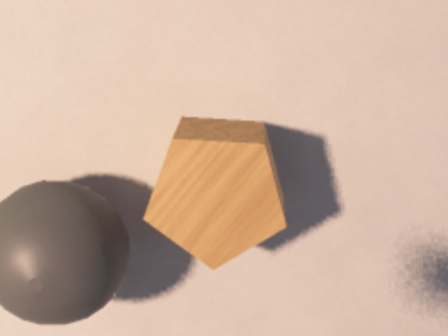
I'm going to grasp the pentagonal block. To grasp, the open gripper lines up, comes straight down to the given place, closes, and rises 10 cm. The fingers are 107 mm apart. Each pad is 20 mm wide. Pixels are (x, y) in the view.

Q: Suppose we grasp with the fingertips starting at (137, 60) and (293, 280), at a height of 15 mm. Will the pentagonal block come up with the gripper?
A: Yes.
